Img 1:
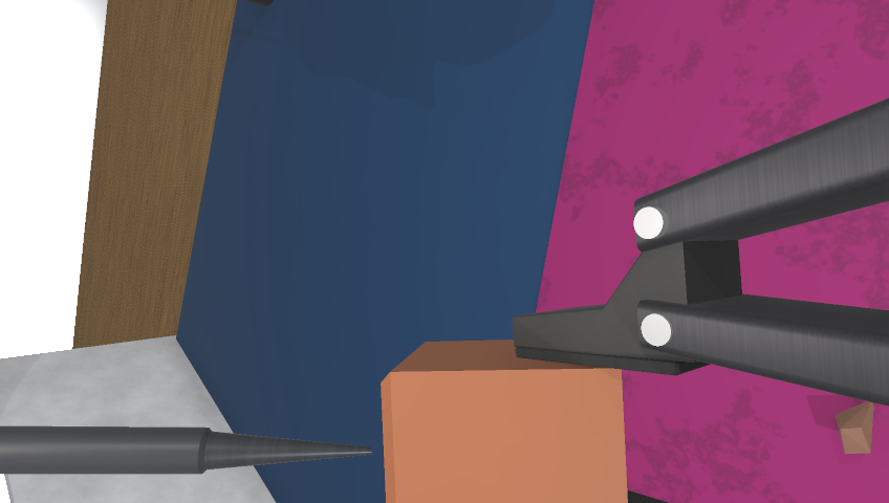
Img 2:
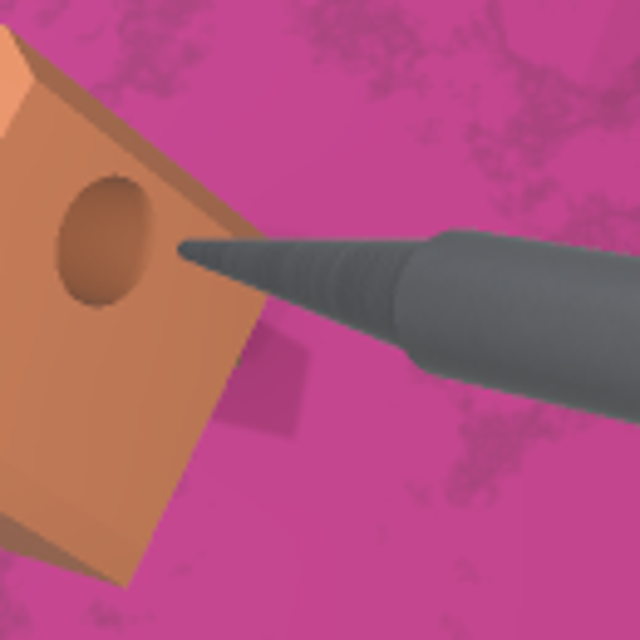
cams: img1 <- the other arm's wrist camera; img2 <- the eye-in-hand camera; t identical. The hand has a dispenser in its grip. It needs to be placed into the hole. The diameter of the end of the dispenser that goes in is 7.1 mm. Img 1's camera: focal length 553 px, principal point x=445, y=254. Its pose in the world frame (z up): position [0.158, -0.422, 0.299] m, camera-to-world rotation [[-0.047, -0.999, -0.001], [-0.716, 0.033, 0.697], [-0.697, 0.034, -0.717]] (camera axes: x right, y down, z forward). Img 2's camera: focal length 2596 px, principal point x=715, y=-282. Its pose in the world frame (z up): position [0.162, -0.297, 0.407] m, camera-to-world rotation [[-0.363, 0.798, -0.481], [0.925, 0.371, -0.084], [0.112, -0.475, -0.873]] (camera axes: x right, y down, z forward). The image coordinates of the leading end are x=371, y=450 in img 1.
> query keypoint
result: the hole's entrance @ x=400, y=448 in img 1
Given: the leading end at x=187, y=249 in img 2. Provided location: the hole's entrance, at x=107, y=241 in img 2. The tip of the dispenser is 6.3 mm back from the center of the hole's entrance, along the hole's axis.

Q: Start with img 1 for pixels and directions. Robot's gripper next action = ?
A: Tilt the dispenser's back end 15° further from the camera, pivoting on its leading end. Shift the dispenser 1.5 mm nearer to the camera. Then push it straight in.
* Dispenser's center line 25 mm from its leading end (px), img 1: x=244, y=450
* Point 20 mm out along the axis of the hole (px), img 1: x=304, y=447
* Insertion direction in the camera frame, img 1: [0.99, -0.05, -0.14]
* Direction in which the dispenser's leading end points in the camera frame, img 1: [0.99, 0.04, 0.11]
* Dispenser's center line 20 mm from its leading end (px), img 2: x=343, y=280
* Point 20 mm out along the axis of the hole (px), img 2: x=316, y=283
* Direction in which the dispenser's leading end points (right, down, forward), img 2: [-0.64, 0.06, 0.76]
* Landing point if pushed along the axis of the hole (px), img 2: x=124, y=236
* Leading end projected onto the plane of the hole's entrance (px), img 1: x=402, y=450

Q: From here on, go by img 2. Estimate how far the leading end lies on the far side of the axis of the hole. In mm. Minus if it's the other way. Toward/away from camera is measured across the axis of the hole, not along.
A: +1.5

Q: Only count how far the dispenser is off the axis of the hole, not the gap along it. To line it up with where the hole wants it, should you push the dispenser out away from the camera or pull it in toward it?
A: Pull in
